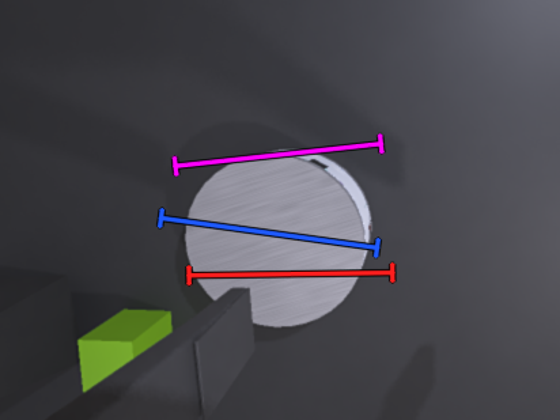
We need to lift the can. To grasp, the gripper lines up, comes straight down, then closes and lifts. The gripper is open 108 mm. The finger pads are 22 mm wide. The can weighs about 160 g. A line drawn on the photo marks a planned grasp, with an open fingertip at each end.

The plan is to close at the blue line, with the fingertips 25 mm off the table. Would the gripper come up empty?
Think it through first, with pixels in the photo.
Open fingertips: [161, 218] and [377, 247]
Way in: clear.
The fingers overlap it by 10 mm from their tips.
Width at the pads: 84 mm
Once gripped, the pads press on it head-on.
Weight: about 160 g
Center of mass: [286, 233], 2 mm horizontally from the middle of where it's gripped
The pads can hold that.
Answer: No.
